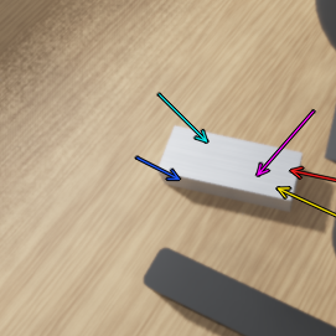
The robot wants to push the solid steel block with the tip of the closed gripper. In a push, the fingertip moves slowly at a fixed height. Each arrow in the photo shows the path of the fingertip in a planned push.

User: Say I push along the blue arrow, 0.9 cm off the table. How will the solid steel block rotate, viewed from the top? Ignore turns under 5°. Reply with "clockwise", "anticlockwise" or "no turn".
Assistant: anticlockwise

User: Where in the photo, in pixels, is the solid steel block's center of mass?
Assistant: [232, 168]

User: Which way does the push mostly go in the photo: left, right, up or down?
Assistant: right
